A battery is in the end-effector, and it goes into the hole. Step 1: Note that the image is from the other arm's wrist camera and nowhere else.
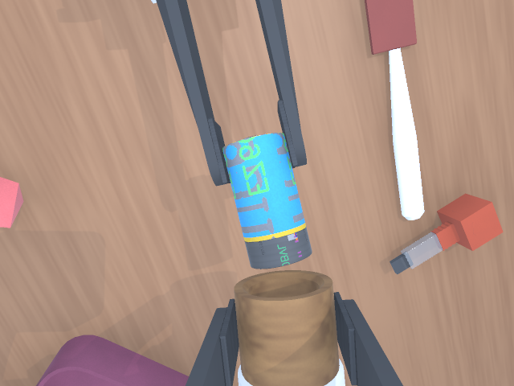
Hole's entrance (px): (282, 283)
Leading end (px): (281, 259)
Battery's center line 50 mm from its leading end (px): (253, 140)
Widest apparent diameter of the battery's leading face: 63 px
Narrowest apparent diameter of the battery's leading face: 14 px
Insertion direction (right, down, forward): [0.09, 1.00, 0.03]
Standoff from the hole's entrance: 7.6 mm
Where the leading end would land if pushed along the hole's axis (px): (282, 277)
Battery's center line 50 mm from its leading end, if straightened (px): (271, 137)
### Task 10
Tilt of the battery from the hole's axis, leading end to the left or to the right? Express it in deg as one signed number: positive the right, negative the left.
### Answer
+9
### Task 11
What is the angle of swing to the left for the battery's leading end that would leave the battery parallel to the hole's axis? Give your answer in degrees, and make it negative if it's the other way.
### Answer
+9
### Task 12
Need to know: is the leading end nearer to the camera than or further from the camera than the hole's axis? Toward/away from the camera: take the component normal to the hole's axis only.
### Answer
Further
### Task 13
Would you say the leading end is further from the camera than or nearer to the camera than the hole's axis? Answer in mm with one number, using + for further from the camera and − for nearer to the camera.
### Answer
+7.9
